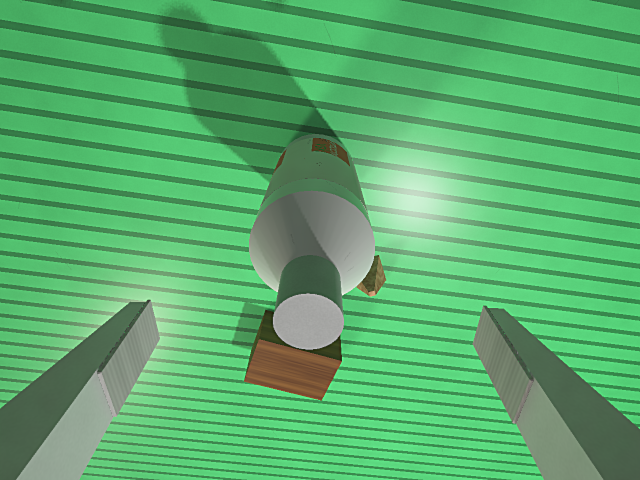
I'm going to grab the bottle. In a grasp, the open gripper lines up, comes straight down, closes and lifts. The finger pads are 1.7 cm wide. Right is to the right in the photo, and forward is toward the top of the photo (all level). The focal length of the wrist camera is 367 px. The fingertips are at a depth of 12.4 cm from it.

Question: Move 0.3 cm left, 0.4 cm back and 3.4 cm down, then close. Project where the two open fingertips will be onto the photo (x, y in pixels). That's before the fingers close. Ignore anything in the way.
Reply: [182, 274] and [437, 279]

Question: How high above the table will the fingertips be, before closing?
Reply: 17.6 cm

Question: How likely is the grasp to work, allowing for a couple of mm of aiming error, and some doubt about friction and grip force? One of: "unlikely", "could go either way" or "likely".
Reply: likely

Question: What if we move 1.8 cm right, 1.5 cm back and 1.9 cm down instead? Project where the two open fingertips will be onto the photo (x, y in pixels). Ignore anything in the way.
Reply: [227, 317] and [496, 322]

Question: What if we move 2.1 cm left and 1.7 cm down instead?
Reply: [118, 290] and [405, 295]
